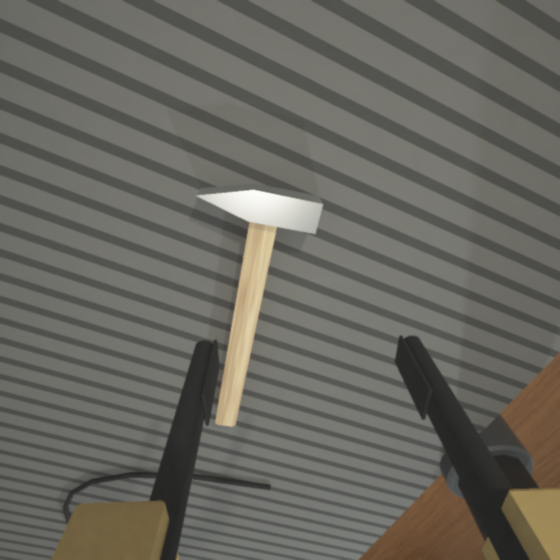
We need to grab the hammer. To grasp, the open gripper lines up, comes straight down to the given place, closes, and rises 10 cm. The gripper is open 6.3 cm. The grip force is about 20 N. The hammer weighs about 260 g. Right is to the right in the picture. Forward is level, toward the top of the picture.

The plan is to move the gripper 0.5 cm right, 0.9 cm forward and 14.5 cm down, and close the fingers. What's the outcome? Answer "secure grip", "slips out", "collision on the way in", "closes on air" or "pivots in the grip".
collision on the way in

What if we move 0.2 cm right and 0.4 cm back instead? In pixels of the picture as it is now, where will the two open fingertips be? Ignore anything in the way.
(225, 360) and (401, 356)

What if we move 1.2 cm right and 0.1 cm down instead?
(253, 351) and (429, 346)

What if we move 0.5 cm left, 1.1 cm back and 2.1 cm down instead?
(215, 340) and (365, 337)

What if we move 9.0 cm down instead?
(238, 252) and (347, 250)
